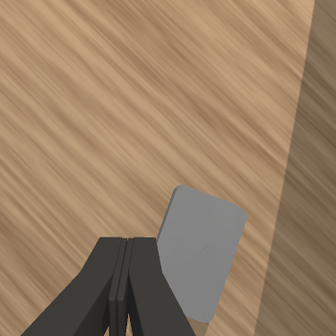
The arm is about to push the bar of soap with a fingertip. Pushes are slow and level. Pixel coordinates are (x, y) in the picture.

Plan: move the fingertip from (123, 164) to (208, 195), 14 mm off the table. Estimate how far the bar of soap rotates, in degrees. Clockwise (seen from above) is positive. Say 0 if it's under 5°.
32
